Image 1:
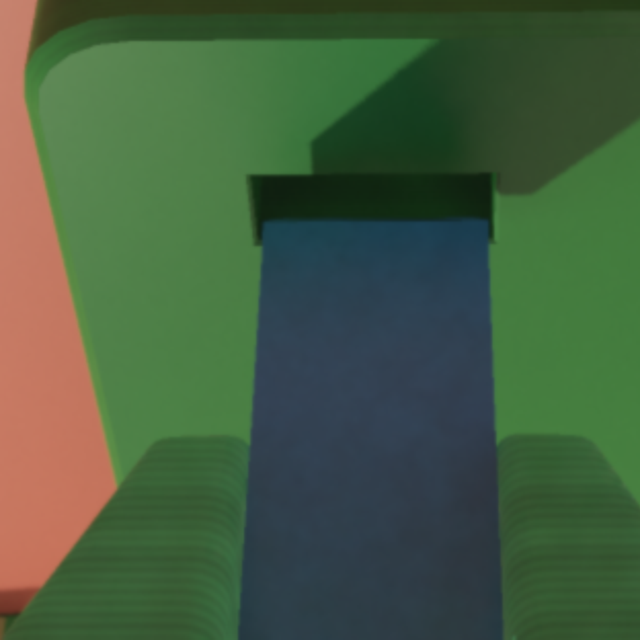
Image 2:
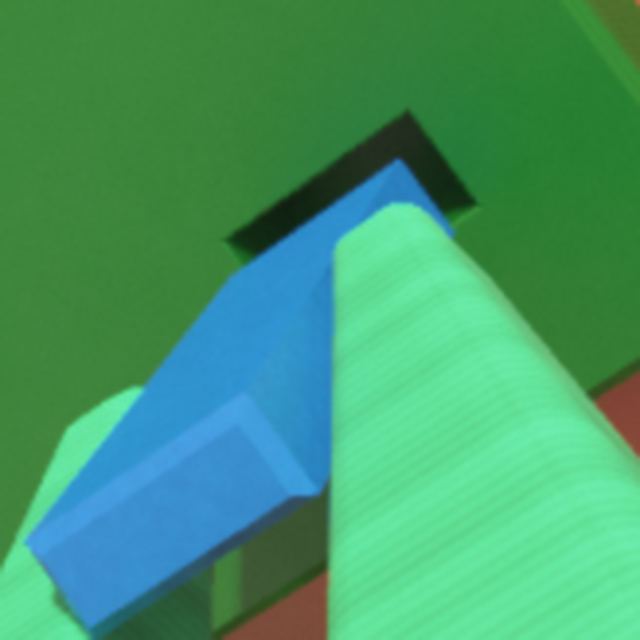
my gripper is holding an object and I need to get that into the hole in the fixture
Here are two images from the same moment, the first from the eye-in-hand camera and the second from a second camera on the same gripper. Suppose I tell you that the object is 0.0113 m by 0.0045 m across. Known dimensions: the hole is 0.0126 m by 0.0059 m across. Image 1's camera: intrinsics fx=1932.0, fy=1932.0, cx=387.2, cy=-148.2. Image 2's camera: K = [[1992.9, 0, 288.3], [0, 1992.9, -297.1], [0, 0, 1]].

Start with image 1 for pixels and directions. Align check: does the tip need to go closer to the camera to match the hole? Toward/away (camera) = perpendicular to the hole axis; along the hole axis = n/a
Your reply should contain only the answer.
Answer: No
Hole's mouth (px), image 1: [374, 210]
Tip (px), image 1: [376, 236]
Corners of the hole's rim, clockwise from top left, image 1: [249, 176], [496, 175], [494, 242], [257, 243]
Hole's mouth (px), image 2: [348, 225]
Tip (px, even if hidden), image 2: [344, 250]
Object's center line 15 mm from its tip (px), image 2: [266, 368]
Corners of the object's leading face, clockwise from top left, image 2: [252, 275], [400, 172], [438, 224], [289, 327]
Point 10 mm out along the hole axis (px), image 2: [301, 295]
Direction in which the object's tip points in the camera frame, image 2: [0.25, -0.08, 0.96]
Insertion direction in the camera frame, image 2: [0.25, -0.08, 0.96]
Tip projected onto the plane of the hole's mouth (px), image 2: [353, 236]
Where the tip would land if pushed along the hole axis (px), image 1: [377, 202]
